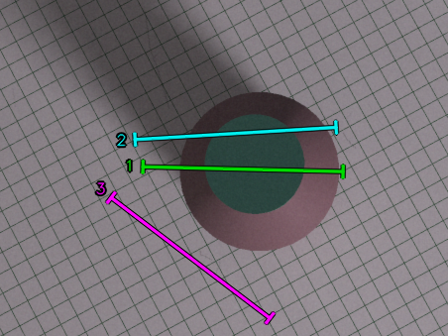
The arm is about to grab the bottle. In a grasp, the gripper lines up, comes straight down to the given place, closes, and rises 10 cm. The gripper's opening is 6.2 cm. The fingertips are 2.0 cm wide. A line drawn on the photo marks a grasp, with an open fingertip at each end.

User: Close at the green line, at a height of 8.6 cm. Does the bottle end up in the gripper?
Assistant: Yes.
